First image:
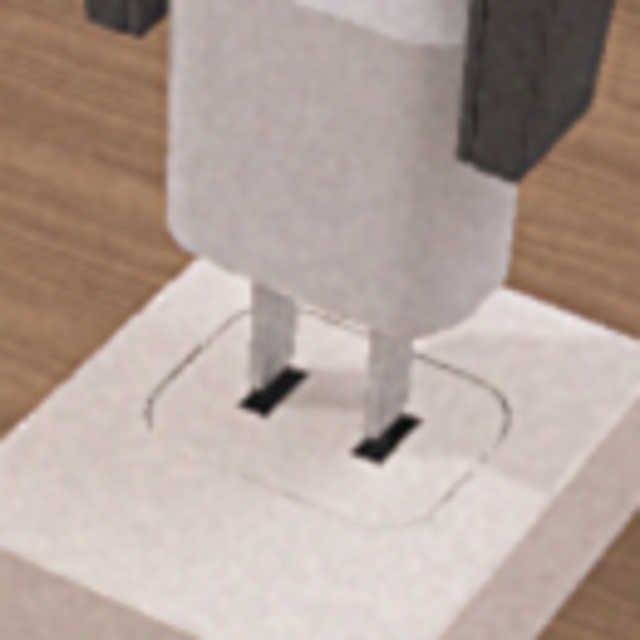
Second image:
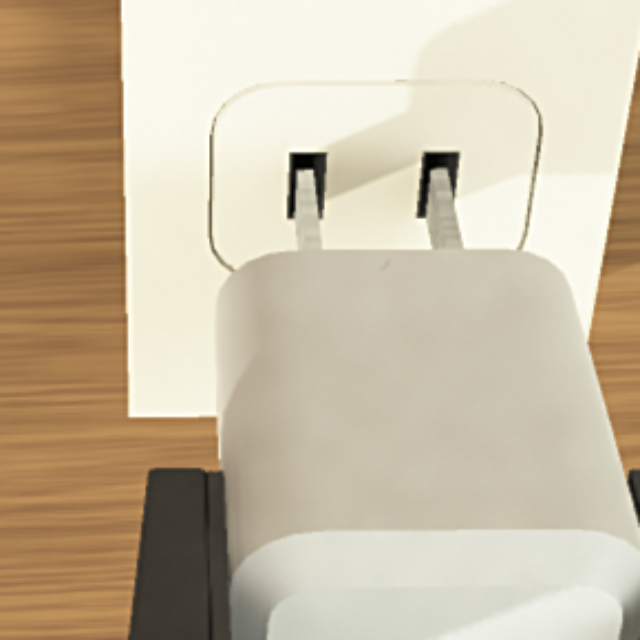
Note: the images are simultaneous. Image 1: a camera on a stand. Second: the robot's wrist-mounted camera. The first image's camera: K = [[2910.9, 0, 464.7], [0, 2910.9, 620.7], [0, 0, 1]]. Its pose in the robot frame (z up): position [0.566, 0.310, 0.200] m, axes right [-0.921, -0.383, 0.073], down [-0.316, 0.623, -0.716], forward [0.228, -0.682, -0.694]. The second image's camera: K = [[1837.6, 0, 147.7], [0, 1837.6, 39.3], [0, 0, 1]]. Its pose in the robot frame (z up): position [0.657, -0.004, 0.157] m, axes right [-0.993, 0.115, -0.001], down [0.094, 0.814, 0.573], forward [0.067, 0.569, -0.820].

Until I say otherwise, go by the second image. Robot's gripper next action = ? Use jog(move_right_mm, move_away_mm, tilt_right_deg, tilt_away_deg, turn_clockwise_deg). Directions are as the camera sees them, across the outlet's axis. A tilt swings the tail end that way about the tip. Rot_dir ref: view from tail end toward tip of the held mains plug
jog(0.3, 0.4, 0, 0, 0)
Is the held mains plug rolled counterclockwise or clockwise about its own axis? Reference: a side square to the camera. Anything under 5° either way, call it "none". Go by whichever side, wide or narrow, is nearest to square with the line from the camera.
Clockwise
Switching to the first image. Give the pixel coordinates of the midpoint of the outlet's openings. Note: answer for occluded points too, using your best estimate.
(329, 412)
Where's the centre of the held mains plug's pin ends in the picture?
(328, 396)
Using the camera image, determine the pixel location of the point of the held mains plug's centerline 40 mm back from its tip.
(349, 42)
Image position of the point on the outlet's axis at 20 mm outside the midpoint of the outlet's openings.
(338, 245)
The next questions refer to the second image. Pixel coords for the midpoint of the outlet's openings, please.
(372, 185)
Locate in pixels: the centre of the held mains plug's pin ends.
(369, 193)
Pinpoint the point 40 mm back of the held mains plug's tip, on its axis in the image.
(422, 520)
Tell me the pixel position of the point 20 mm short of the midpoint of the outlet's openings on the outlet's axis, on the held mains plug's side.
(394, 330)
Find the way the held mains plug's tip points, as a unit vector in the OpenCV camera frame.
[0.00, -0.57, 0.82]
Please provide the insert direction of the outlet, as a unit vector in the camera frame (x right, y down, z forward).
[0.00, -0.57, 0.82]
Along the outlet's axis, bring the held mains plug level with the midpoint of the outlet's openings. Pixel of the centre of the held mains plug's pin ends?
(368, 182)
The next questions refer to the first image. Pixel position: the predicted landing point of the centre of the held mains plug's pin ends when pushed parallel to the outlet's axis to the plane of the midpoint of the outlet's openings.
(327, 409)
